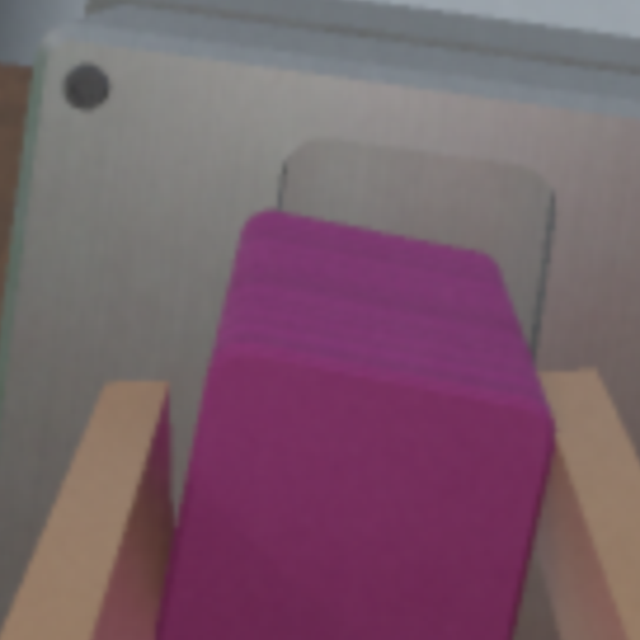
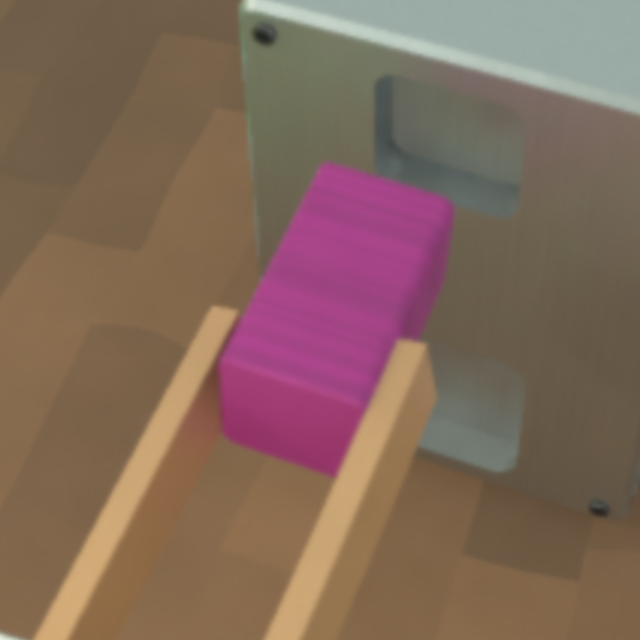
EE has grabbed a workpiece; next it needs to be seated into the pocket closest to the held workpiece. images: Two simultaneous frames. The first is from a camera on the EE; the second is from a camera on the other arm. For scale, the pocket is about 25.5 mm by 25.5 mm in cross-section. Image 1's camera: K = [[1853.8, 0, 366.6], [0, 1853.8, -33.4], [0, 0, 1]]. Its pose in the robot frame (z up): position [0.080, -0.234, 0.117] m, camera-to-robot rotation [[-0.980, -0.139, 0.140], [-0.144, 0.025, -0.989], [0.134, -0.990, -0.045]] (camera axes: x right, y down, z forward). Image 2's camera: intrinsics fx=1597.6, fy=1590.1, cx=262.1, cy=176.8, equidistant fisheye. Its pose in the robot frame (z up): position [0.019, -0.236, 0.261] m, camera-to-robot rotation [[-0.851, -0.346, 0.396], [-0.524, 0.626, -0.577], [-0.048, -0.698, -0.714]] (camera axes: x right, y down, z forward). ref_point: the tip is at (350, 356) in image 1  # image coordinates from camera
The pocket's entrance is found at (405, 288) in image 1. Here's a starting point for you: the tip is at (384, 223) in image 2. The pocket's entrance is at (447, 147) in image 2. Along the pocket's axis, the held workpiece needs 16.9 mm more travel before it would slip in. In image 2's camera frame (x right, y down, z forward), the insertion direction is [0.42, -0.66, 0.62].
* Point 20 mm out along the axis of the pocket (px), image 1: (402, 341)
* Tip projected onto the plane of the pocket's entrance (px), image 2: (423, 152)
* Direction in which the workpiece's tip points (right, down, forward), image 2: [0.37, -0.70, 0.61]
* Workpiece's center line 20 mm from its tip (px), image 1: (351, 436)
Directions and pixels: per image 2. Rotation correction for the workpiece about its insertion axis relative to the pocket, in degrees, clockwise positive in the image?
-3.9
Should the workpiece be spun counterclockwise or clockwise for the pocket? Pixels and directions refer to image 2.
Counterclockwise
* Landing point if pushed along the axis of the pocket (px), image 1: (357, 310)
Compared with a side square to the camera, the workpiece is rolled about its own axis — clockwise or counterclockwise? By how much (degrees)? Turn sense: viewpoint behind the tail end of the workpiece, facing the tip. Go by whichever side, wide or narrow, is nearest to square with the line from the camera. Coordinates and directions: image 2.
12.2° counterclockwise
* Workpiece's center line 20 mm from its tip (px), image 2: (339, 318)
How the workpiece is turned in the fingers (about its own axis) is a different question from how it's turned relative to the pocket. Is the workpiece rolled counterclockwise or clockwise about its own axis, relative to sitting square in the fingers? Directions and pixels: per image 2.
Clockwise
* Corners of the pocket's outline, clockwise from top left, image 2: (373, 68), (527, 111), (516, 223), (373, 181)
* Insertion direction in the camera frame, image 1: [0.03, -0.04, 1.00]
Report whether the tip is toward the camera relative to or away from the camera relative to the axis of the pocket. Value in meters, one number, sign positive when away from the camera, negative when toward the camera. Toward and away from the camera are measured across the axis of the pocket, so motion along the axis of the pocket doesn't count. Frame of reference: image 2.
0.004
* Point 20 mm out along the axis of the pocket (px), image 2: (401, 232)
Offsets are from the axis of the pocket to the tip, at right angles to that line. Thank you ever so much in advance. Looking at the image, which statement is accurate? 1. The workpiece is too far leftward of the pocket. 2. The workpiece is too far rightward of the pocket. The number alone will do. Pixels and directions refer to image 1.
1
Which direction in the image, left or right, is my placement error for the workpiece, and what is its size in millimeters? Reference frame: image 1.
Left, 4 mm
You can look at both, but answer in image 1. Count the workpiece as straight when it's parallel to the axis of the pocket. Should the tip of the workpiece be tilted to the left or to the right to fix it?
The tip should be tilted to the right.
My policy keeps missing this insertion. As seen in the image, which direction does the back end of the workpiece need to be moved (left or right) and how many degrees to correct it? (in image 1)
Left, 2.7 degrees
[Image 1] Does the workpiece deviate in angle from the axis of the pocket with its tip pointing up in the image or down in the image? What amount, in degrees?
2.1° up
